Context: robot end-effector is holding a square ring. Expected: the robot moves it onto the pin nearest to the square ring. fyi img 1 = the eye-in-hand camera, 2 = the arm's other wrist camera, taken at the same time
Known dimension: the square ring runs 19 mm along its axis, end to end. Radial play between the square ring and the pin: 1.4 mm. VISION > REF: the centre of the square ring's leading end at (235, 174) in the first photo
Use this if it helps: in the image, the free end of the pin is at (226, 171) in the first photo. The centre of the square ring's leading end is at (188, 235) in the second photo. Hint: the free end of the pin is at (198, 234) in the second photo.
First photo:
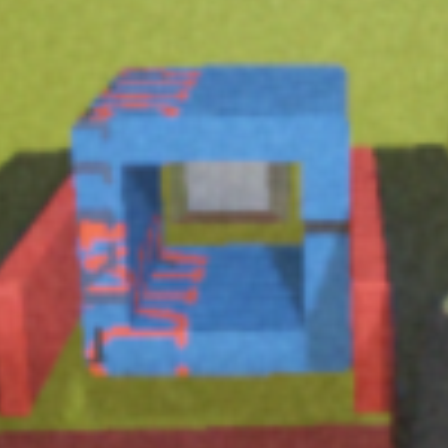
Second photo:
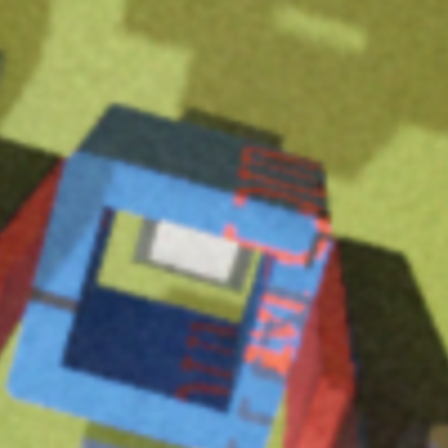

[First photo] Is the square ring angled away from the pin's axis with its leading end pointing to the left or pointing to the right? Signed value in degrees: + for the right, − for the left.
2
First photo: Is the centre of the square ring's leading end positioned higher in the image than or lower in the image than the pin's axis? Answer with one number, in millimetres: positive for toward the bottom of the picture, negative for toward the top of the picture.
0.1
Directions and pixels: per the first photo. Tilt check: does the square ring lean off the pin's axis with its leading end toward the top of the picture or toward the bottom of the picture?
up
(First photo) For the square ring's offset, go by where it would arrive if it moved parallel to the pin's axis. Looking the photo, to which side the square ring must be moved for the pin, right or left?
Left
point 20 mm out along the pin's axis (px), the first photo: (209, 228)
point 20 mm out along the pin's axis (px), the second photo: (167, 326)
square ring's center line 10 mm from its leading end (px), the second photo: (178, 271)
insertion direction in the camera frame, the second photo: [0.07, -0.26, 0.96]
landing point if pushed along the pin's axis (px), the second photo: (190, 230)
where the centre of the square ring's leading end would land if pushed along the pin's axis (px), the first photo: (236, 171)
